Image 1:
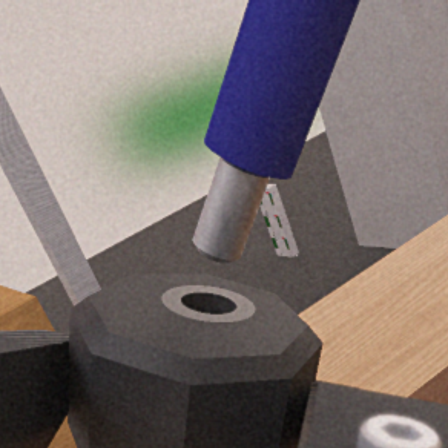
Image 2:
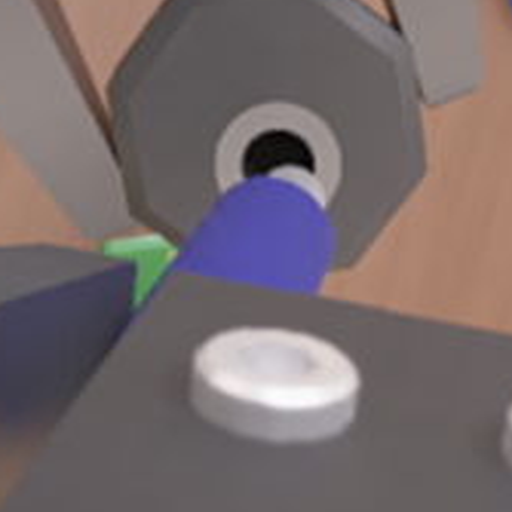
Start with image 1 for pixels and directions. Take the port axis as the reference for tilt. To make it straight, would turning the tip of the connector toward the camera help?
Yes
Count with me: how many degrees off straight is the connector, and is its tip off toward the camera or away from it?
3 degrees, away from the camera.
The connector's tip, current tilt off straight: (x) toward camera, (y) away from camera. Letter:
y
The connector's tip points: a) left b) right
a
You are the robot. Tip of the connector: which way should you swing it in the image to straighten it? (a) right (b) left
a
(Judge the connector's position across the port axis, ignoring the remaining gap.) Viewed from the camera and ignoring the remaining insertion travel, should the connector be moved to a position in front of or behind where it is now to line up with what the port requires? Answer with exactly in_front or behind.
in_front
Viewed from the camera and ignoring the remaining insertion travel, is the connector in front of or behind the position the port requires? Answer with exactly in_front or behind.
behind
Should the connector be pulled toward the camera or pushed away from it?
pulled
